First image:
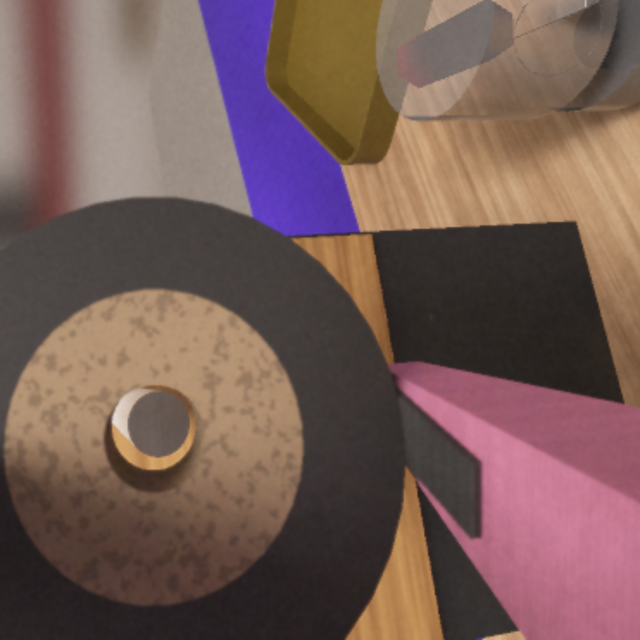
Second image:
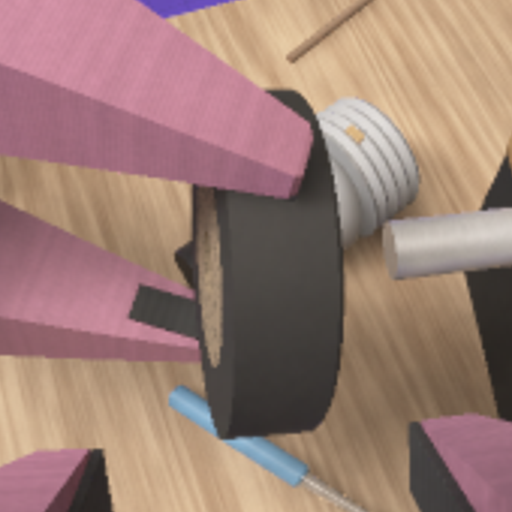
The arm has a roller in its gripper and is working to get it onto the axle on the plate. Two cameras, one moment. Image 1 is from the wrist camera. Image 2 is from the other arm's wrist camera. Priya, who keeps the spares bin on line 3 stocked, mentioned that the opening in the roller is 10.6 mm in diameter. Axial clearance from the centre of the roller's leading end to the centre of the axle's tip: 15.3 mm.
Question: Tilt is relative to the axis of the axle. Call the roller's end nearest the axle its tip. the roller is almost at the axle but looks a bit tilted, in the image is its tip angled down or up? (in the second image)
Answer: its tip is angled down.
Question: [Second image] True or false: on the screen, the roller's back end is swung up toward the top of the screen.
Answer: True
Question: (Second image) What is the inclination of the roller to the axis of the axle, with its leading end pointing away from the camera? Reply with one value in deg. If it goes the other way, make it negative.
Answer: 7
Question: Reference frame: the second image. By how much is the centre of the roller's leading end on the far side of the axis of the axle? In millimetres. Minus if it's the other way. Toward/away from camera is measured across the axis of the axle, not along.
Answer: -3.2
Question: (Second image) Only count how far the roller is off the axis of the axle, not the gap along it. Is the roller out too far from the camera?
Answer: No
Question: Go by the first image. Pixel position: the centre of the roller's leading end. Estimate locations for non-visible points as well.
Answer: (153,425)
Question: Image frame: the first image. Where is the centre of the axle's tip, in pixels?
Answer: (158,423)
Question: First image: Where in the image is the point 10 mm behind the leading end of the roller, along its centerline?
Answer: (154,433)
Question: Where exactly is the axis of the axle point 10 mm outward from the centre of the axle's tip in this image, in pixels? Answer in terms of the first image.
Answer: (170,429)
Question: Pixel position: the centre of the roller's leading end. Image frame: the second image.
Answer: (297,260)
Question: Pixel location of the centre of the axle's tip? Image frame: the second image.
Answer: (389,251)
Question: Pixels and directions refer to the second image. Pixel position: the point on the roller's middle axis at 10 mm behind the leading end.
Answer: (233,264)
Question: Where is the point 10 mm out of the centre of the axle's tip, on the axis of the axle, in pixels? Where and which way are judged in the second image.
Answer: (328,258)
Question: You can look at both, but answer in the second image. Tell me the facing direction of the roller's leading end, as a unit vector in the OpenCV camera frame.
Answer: [0.98, -0.04, 0.20]
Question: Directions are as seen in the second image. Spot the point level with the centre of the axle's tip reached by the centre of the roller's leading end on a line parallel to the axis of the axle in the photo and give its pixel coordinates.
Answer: (394,249)
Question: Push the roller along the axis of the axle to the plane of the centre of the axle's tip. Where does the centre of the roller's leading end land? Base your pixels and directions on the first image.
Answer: (139,417)
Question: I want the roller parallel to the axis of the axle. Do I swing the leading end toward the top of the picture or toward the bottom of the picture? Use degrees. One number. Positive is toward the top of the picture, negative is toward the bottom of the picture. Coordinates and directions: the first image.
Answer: -1
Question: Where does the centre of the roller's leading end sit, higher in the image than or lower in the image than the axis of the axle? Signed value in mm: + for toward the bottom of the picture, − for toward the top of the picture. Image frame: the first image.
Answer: -1.0
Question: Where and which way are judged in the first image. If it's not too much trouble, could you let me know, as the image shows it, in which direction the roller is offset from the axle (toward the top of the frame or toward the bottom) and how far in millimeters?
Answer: Toward the top of the frame, 1.0 mm
